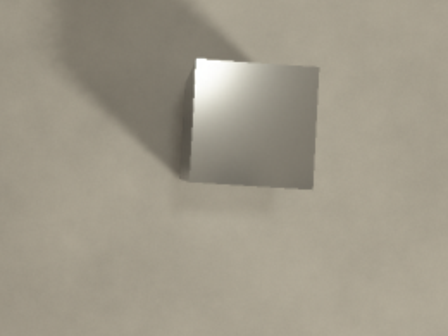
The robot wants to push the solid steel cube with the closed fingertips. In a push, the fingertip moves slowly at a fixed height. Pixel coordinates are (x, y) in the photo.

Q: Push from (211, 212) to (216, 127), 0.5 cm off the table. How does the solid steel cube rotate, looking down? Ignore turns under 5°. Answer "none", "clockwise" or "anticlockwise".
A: clockwise
